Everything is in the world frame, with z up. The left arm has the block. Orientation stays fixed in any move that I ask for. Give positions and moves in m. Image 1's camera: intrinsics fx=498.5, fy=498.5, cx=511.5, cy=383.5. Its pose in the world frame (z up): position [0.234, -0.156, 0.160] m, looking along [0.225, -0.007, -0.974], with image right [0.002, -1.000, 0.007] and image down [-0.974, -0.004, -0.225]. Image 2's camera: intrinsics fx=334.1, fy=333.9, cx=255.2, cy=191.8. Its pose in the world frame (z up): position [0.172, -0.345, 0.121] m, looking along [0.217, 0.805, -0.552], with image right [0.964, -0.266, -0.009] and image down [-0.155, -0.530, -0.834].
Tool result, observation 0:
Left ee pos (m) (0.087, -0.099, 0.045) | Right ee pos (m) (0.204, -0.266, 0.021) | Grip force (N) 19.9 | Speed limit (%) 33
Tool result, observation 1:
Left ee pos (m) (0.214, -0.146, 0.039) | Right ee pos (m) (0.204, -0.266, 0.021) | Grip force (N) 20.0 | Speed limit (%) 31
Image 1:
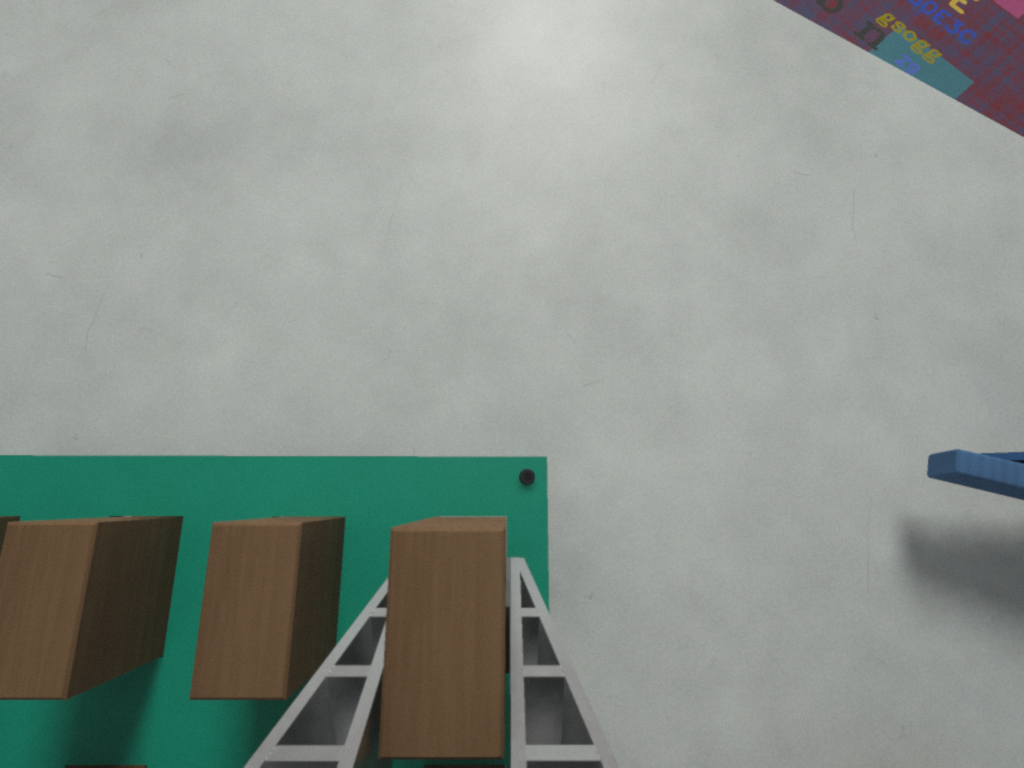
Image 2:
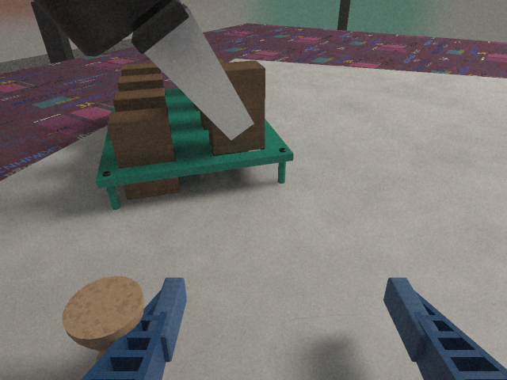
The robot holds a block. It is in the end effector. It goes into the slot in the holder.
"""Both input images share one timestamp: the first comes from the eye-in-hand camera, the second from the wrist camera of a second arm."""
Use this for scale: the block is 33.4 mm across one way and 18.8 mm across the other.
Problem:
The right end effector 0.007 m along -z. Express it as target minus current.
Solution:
(0.000, 0.000, -0.007)

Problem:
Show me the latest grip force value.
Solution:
20.0 N
